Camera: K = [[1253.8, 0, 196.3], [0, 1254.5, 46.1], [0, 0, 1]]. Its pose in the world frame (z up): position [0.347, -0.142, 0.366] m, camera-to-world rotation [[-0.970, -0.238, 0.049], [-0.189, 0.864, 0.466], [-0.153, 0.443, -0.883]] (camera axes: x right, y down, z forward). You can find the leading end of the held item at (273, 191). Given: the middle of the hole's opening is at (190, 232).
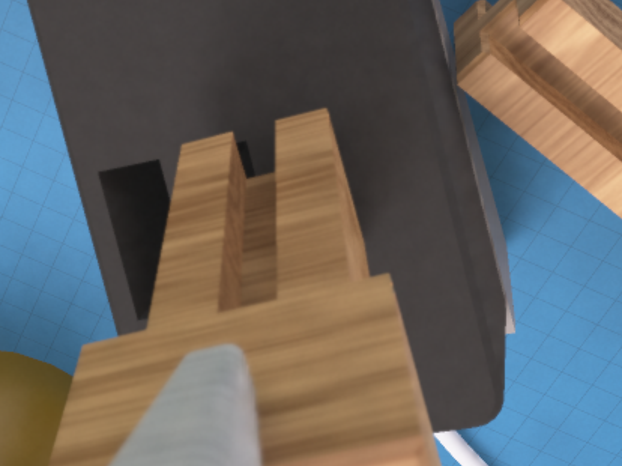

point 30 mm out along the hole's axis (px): (147, 282)
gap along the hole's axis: 4.2 mm
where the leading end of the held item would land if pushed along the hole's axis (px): (277, 185)
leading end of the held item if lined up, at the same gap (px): (185, 238)
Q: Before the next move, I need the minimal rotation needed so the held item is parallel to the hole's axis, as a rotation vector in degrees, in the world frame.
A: [5, 12, 3]
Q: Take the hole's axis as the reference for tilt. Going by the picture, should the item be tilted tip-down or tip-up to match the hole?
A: tip-down
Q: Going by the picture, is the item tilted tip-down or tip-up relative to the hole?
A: tip-up
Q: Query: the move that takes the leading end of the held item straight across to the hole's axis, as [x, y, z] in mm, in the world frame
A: [14.1, 14.3, 1.8]
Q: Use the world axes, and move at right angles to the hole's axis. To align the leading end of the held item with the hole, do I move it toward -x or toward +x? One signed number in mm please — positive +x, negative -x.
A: 14.1
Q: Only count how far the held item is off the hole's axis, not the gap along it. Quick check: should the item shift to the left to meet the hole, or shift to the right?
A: It should shift to the left.
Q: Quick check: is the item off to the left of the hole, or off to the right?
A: It's off to the right.
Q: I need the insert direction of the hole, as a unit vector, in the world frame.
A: [-0.16, 0.27, -0.95]
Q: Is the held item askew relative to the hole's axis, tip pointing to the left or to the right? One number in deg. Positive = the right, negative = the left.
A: -11
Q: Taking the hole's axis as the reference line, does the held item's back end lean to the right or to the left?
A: right
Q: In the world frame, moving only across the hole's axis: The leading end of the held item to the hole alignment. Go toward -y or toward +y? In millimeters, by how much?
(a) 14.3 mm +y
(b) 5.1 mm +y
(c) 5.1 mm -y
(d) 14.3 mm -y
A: a
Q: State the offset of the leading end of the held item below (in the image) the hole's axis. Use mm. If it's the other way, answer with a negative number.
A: -10.6
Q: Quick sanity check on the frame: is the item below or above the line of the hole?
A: Above
